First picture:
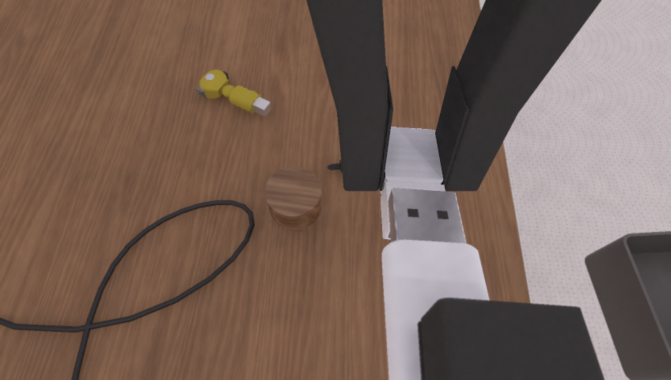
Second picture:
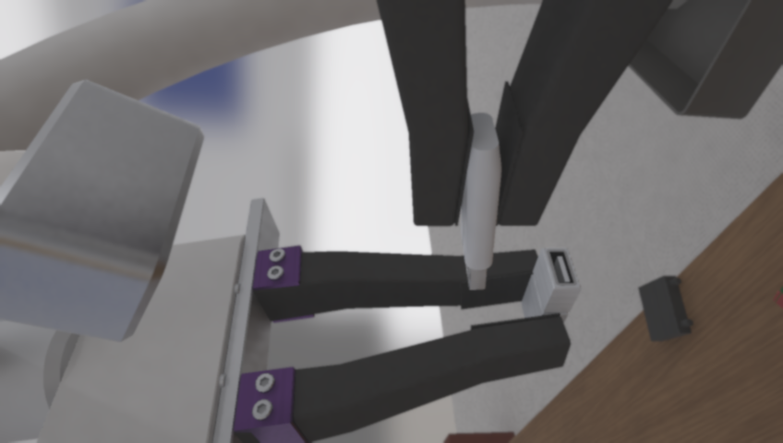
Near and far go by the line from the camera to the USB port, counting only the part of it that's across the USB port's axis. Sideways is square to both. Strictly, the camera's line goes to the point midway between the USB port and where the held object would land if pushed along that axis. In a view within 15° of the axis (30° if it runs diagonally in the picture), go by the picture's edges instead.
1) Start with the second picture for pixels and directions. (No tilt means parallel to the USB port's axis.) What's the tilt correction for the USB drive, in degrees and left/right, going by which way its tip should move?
5° left
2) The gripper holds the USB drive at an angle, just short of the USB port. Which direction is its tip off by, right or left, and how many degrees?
Right, 5 degrees
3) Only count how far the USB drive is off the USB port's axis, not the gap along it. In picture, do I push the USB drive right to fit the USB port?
Yes
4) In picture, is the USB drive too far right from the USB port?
No
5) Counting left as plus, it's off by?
23 mm
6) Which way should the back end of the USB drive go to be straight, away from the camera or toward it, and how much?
Away from the camera, 4 degrees.
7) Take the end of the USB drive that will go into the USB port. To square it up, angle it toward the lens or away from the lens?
Toward the lens
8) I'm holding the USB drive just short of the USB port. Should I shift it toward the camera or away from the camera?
I should shift it away from the camera.
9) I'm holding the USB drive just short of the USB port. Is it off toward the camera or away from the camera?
It's off toward the camera.
